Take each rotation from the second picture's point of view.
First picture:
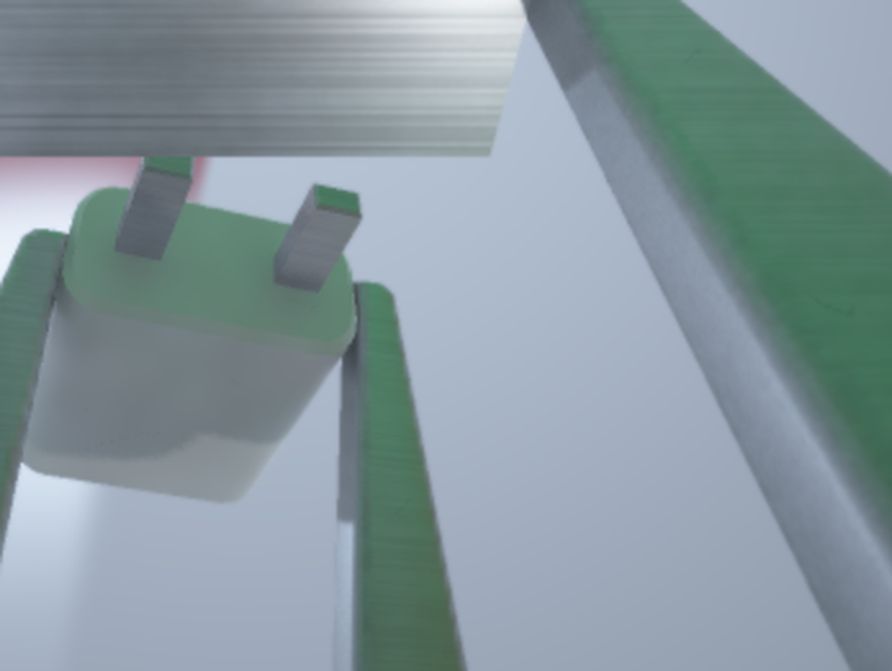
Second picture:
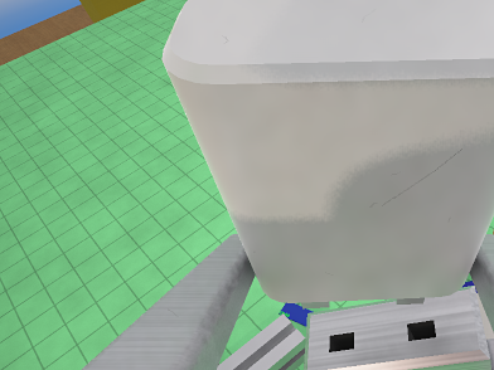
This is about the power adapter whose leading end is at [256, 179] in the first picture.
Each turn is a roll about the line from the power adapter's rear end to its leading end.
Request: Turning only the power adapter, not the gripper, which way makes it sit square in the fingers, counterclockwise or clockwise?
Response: Clockwise
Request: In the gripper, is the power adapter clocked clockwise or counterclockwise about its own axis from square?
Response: Counterclockwise
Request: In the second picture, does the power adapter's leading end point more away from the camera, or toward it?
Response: Away
